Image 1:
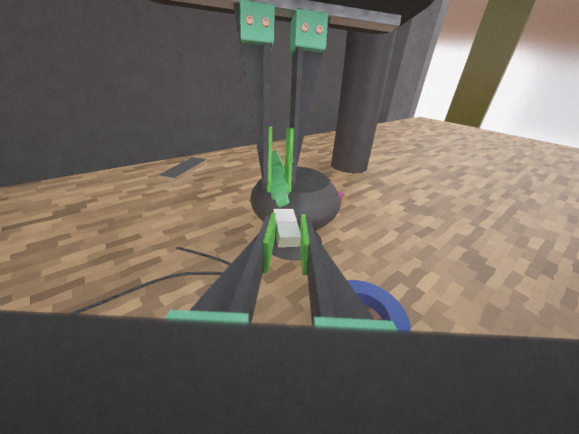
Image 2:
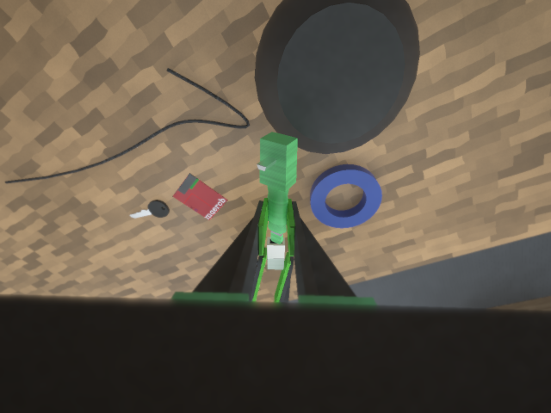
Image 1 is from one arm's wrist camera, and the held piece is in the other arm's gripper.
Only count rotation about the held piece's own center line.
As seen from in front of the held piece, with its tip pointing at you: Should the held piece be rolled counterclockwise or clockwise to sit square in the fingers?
clockwise
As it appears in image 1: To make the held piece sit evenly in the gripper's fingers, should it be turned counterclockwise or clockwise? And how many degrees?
31° clockwise
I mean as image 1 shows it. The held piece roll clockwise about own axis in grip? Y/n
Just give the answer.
no
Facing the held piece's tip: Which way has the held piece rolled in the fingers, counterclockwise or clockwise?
counterclockwise
